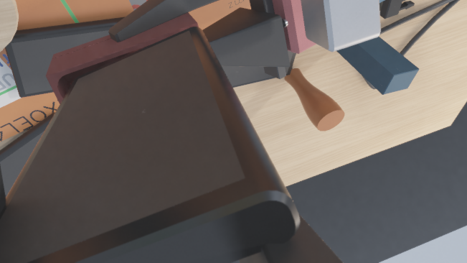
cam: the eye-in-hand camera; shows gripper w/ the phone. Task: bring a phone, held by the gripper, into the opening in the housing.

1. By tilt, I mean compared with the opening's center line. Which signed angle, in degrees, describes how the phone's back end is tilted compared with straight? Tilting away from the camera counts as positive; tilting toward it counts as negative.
-4°

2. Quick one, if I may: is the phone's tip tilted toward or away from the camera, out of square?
Away

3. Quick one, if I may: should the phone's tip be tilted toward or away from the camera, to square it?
Toward

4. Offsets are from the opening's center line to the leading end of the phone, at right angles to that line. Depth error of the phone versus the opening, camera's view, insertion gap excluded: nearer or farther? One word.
nearer

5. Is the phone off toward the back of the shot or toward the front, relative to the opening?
Toward the front

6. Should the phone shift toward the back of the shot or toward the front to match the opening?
Toward the back

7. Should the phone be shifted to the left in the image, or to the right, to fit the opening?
It should be shifted to the left.

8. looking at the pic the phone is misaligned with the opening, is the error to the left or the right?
to the right

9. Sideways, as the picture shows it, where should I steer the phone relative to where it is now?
Further left

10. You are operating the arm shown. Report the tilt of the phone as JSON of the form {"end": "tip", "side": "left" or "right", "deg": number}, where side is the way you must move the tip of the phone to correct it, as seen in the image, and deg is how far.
{"end": "tip", "side": "left", "deg": 7}

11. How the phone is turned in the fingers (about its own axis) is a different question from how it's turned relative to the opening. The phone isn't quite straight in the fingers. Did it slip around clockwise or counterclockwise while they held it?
It slipped around counterclockwise, 24 degrees.

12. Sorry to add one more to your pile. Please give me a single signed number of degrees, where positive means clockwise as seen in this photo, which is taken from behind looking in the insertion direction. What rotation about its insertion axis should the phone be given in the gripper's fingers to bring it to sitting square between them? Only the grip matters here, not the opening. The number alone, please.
24

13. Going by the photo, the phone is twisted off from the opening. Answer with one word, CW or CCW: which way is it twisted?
CCW
